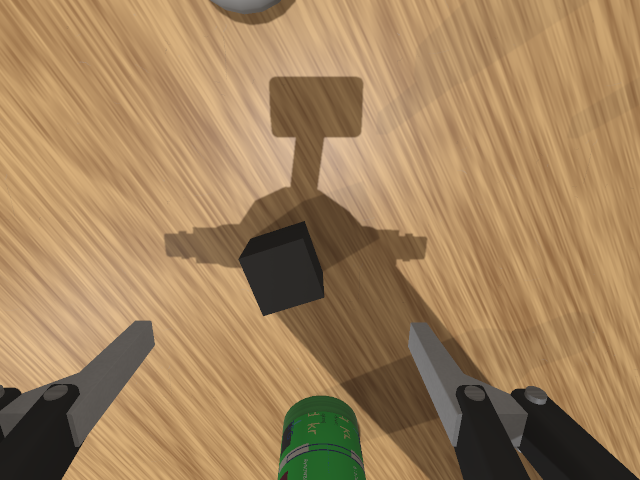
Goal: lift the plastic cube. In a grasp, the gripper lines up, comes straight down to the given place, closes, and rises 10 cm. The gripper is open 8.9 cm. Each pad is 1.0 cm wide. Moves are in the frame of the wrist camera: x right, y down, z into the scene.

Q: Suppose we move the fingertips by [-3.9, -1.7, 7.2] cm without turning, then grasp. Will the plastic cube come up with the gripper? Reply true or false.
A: false

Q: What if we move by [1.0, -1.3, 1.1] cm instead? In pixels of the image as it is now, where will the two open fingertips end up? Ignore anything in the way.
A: [193, 291] and [426, 293]

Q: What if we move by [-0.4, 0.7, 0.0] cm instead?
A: [141, 353] and [397, 355]

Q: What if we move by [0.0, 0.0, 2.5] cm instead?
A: [183, 316] and [393, 318]
